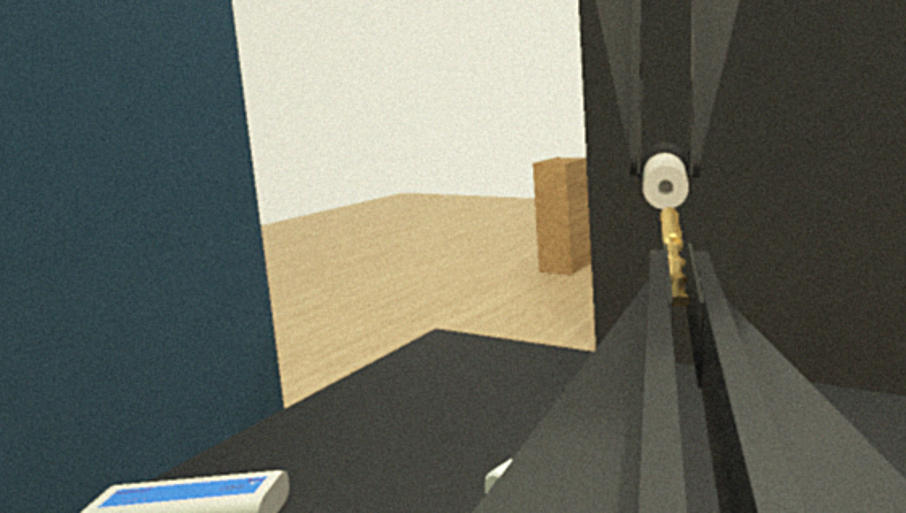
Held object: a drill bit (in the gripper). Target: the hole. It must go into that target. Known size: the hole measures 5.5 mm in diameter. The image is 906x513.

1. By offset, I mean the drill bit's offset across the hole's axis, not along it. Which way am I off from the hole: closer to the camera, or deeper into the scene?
Deeper into the scene.

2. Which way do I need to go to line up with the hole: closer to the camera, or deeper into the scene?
Closer to the camera.

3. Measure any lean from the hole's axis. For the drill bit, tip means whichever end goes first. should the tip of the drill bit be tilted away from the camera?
no
